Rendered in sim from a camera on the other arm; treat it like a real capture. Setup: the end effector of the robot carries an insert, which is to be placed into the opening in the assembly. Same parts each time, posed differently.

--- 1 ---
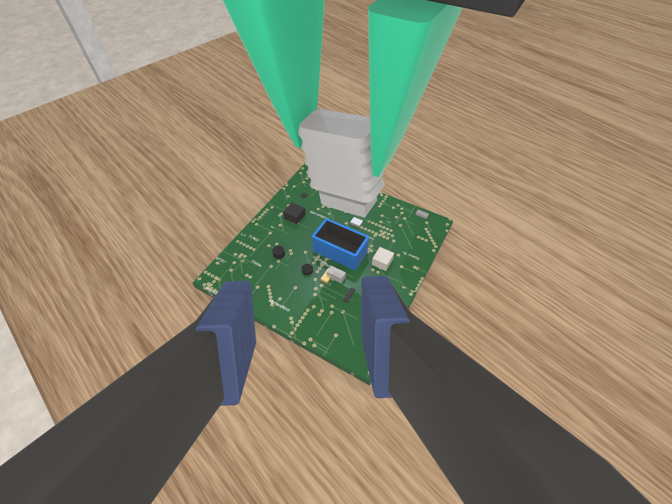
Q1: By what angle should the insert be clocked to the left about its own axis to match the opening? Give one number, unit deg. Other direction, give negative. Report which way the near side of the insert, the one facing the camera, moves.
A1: 0
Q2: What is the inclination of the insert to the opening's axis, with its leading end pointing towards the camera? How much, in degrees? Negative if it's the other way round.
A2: 5
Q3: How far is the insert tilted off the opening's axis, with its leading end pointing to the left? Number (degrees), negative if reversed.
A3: -7
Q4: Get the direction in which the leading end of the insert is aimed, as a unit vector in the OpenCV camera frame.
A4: [0.13, 0.66, 0.74]
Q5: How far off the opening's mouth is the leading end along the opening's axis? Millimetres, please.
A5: 29.3 mm

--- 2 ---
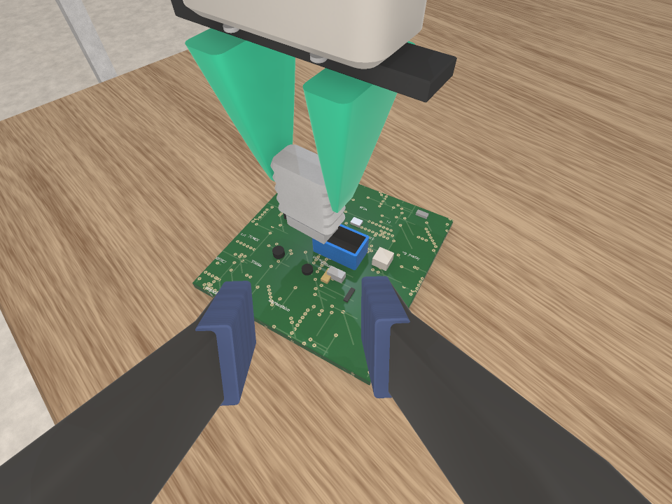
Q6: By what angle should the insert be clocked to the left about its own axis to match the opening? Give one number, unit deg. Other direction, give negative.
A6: -5
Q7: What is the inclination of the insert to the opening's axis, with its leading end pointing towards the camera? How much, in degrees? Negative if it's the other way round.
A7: 0
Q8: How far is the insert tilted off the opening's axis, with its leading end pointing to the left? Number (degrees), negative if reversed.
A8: 0
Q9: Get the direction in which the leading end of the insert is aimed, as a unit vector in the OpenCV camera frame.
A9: [0.01, 0.60, 0.80]
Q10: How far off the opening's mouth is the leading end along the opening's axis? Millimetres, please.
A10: 10.0 mm

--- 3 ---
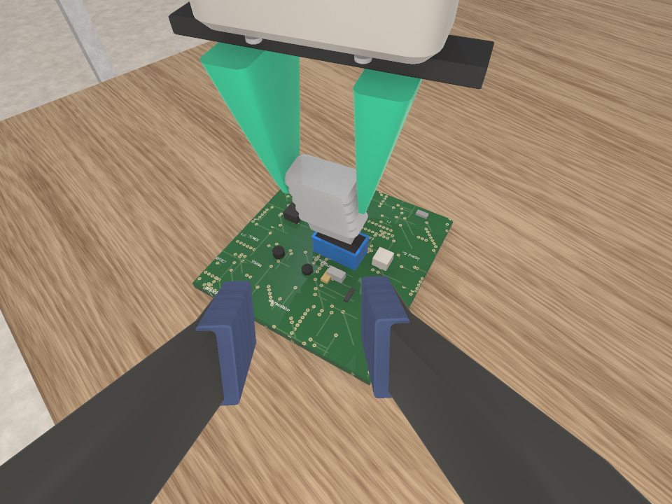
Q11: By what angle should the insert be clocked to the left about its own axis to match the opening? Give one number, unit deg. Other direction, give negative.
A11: 1
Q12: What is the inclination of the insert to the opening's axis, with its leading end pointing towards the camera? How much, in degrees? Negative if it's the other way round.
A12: -8
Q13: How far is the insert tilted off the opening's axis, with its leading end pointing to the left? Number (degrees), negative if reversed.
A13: -8
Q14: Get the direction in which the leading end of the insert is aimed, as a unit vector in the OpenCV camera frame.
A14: [0.15, 0.48, 0.87]
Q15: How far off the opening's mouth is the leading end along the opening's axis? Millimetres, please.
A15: 11.4 mm

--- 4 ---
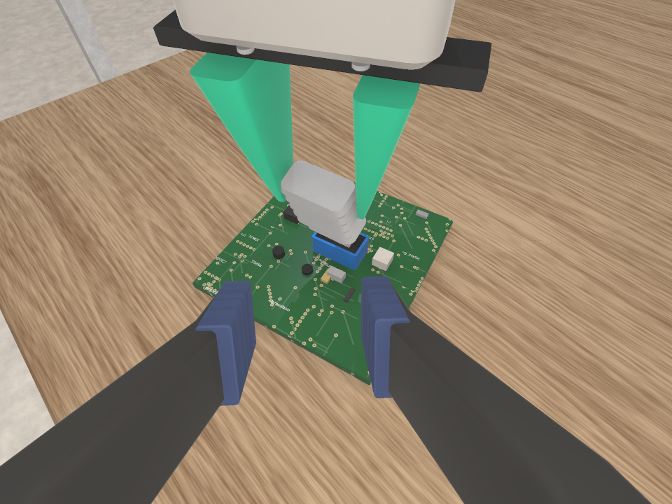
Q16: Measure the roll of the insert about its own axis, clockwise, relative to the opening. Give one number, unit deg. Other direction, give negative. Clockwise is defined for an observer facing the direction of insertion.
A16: 2
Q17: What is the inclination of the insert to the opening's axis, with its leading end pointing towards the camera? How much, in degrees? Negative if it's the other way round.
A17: -14
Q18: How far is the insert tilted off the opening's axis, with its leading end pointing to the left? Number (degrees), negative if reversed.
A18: -10
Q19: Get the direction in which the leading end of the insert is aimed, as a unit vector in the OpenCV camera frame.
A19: [0.18, 0.38, 0.91]
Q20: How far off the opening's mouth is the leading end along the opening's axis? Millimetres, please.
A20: 12.3 mm

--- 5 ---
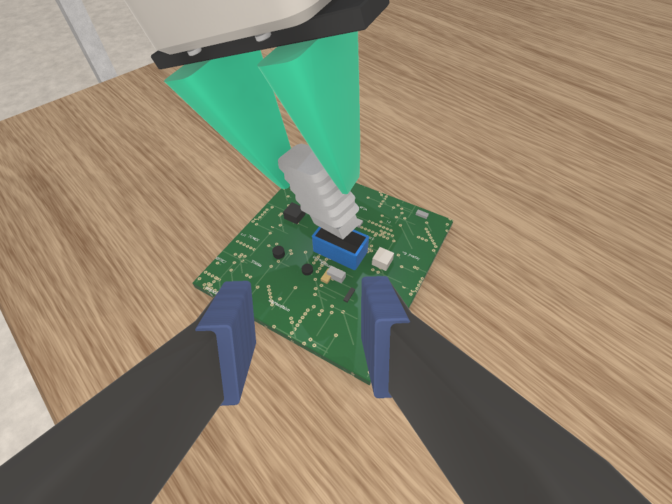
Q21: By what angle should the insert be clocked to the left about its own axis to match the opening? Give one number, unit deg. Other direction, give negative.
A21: -17
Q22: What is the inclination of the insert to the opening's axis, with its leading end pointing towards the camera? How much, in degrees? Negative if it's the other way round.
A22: 7
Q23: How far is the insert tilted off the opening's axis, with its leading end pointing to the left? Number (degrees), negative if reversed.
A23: -19
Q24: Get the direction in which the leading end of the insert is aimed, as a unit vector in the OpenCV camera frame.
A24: [0.33, 0.66, 0.68]
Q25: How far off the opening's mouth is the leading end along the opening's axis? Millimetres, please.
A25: 10.3 mm
